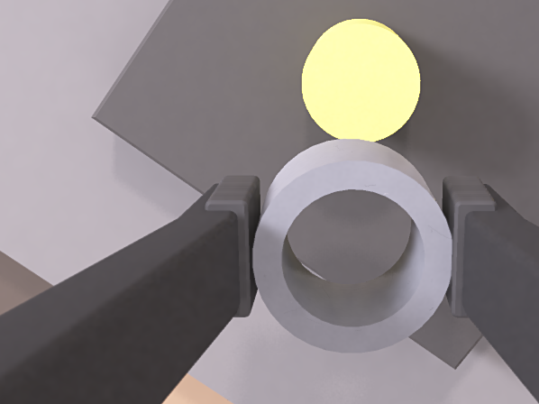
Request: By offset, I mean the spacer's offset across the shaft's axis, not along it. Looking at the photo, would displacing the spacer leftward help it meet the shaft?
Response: No
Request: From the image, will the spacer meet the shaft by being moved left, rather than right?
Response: No
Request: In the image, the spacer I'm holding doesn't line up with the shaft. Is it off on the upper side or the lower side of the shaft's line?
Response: lower
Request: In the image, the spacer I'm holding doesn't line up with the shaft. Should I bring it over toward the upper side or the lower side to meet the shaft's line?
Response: upper
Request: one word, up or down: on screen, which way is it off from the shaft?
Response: down
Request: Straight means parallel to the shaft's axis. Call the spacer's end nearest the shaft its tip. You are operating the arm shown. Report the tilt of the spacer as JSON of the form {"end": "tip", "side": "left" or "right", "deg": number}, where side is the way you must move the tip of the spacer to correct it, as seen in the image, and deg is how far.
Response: {"end": "tip", "side": "right", "deg": 2}
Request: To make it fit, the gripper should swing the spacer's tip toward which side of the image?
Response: Right
